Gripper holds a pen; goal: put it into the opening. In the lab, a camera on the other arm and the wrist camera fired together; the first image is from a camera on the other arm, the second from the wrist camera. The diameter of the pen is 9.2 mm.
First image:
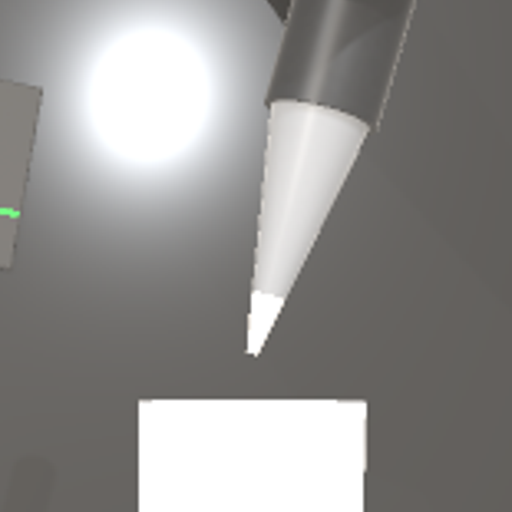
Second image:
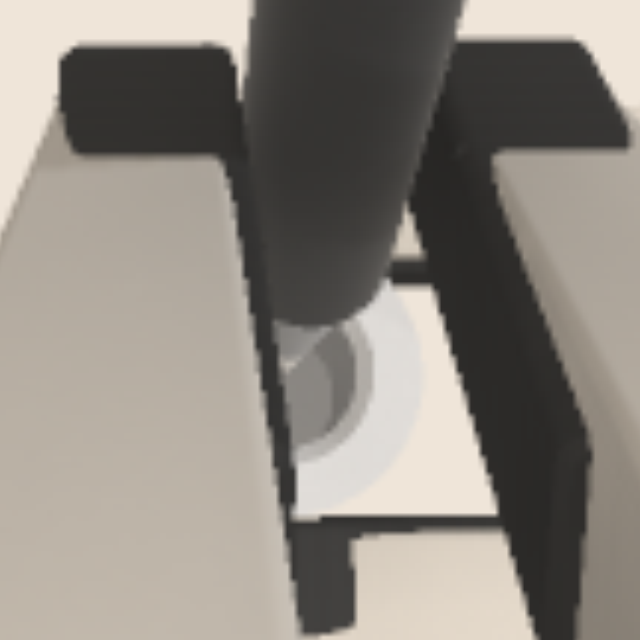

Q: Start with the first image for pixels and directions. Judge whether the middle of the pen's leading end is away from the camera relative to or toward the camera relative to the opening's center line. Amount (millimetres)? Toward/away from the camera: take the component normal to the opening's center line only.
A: 0 mm
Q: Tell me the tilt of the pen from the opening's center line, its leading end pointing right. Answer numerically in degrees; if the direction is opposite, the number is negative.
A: -15
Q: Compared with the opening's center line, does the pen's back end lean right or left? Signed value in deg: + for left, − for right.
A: -15
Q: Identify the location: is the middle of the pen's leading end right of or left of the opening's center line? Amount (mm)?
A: 0 mm
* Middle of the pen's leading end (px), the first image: [252, 353]
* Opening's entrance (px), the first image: [251, 401]
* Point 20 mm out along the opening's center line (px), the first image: [255, 151]
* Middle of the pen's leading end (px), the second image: [285, 364]
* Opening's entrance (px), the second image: [281, 369]
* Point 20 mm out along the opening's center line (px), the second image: [293, 343]
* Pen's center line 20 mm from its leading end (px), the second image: [308, 243]
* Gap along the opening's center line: 4 mm
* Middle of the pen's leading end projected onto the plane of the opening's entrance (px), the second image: [283, 369]
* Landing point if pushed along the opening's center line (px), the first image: [251, 401]
